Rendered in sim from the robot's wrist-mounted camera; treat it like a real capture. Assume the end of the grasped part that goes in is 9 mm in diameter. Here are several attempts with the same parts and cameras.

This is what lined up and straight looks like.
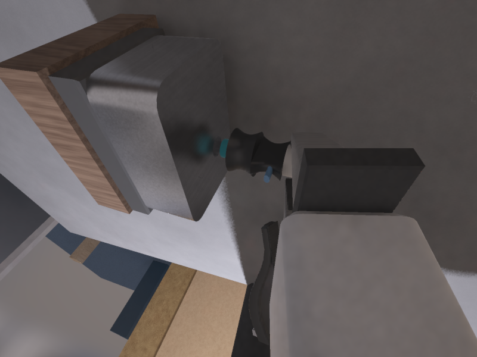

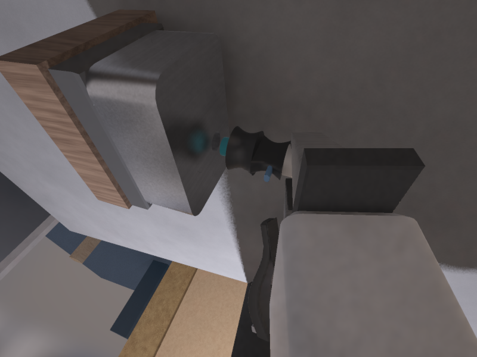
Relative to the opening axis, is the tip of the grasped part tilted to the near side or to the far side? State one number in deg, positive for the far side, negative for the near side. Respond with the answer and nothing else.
-1
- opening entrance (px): (216,141)
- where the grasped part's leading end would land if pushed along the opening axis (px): (214,144)

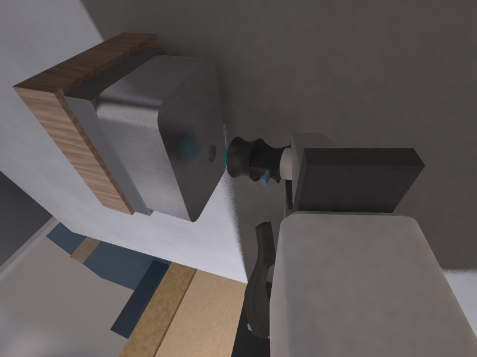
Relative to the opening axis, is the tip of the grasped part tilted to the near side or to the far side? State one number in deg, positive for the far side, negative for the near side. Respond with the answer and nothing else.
11
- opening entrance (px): (212,153)
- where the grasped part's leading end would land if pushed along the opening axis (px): (211,153)

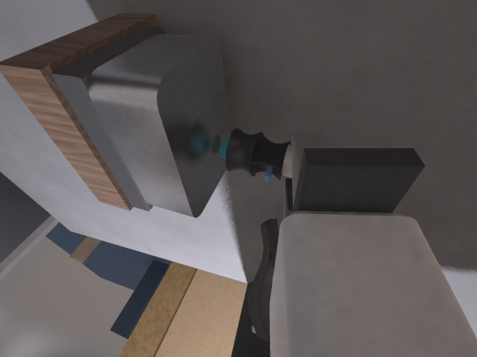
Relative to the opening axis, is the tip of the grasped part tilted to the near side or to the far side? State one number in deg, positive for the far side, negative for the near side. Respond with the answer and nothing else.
0
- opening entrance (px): (216,144)
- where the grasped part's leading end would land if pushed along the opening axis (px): (215,146)

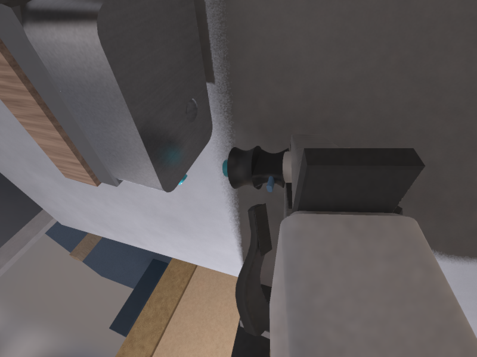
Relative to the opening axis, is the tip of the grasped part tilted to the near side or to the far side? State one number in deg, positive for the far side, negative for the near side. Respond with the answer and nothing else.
6
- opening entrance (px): (191,110)
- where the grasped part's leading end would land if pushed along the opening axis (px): (201,162)

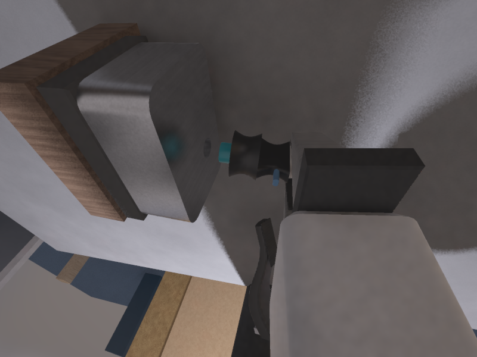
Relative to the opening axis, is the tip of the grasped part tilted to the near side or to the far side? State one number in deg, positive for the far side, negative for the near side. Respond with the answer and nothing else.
-10
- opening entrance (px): (207,148)
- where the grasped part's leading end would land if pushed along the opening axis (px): (199,149)
